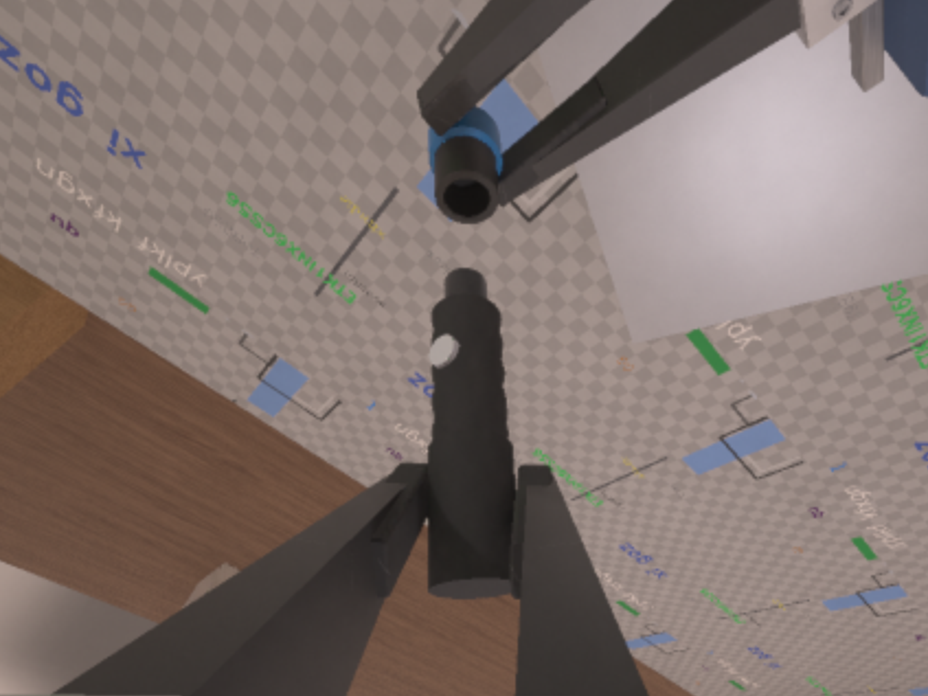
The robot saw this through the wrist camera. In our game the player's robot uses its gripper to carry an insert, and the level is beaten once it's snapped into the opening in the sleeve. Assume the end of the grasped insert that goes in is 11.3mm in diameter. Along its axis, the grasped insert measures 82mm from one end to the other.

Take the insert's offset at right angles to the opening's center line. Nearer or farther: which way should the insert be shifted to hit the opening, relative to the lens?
Farther

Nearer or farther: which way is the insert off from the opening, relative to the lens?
Nearer

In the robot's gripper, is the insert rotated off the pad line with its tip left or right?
Left

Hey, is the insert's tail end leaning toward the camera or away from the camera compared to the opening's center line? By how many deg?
Toward, 4°

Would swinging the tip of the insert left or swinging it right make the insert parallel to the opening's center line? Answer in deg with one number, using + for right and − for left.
0

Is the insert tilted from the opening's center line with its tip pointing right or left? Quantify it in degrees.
0°
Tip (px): (465,283)
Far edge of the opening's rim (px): (468,218)
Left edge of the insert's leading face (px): (444,283)
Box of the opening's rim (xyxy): [444, 180, 490, 218]
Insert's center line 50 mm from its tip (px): (471,453)
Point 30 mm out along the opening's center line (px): (471,288)
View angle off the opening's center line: 43°

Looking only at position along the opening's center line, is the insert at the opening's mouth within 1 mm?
No
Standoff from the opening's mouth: 30 mm
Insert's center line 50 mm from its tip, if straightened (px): (472,459)
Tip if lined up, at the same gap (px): (471,287)
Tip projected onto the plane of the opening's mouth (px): (461,195)
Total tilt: 4°
